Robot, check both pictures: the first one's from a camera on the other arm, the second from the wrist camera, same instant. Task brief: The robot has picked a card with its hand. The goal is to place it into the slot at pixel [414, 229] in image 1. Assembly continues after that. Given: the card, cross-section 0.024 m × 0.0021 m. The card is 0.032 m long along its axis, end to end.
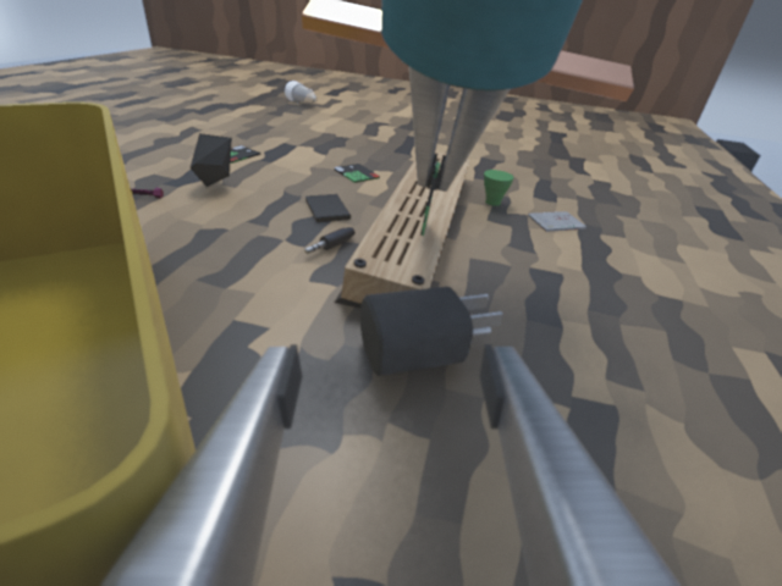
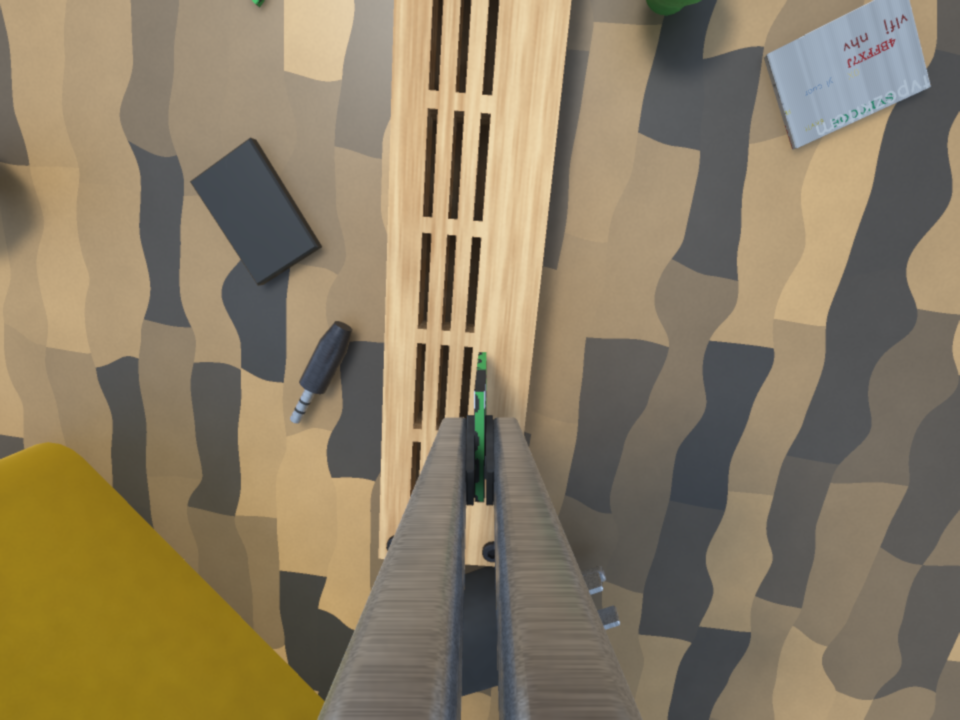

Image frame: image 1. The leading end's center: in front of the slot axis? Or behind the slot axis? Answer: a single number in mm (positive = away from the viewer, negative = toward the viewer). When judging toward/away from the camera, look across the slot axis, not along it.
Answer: 0

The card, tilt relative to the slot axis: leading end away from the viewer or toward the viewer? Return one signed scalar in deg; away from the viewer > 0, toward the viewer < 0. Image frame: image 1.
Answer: 0

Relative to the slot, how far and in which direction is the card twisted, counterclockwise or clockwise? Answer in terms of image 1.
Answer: It's twisted 4° counterclockwise.

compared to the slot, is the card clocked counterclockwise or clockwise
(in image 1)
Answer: counterclockwise

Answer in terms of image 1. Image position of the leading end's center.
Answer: [424, 225]

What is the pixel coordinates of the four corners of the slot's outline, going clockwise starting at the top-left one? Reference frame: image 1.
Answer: [417, 219], [421, 220], [412, 239], [408, 238]

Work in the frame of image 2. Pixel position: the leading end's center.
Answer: [482, 396]

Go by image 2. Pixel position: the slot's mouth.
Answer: [465, 390]

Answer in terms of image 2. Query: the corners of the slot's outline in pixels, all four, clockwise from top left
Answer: [464, 346], [473, 347], [466, 432], [457, 431]

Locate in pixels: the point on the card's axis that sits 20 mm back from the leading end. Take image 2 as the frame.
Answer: [480, 425]

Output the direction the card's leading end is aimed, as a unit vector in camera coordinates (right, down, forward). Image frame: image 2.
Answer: [0.02, -0.25, 0.97]

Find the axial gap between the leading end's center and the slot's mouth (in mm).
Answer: 4

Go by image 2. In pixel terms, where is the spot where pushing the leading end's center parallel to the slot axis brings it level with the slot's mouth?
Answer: [482, 391]

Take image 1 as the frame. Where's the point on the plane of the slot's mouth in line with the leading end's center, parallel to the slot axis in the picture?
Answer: [422, 231]

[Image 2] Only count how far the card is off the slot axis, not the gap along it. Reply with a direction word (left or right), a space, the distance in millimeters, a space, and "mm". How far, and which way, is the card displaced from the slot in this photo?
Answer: right 5 mm
